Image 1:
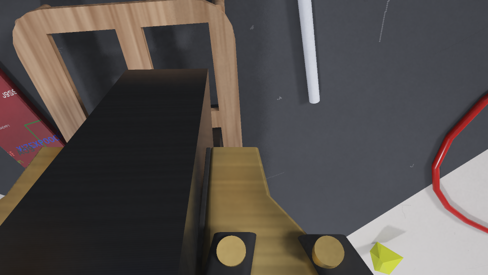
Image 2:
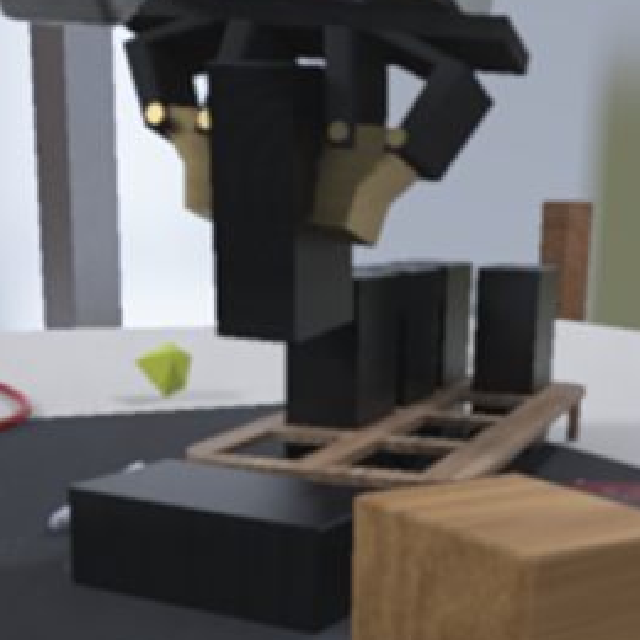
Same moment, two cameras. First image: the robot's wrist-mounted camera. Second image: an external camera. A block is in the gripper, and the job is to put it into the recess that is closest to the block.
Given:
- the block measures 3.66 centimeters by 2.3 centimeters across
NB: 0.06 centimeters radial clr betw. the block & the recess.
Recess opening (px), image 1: (184, 73)
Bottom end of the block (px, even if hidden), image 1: (176, 123)
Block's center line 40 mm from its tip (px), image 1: (147, 224)
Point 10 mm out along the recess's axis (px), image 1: (181, 85)
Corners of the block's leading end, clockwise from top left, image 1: (129, 71), (206, 69), (213, 165), (151, 167)
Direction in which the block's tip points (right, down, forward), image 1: [-0.05, -0.56, 0.83]
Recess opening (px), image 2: (282, 444)
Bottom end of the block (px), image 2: (286, 329)
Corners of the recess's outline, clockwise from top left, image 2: (211, 453), (269, 430), (347, 437), (297, 461)
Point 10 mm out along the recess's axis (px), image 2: (282, 408)
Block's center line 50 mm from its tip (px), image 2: (283, 132)
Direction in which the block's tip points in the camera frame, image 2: [-0.02, 0.93, 0.36]
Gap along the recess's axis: 31.0 mm
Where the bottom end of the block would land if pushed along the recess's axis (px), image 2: (286, 443)
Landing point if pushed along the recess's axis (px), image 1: (184, 78)
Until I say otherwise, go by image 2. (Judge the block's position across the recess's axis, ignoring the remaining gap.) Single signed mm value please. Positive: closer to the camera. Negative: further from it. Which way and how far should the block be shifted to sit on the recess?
2.1
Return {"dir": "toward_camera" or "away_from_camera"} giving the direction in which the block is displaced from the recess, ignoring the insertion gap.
{"dir": "away_from_camera"}
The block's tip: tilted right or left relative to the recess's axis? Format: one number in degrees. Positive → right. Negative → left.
+1
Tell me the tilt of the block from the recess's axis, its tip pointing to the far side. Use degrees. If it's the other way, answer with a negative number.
+5
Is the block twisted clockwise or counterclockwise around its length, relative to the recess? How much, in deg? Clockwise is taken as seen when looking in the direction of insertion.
Clockwise, 3°
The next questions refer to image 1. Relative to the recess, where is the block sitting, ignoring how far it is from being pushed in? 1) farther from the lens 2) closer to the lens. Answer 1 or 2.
1
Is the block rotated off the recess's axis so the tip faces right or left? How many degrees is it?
Right, 2°
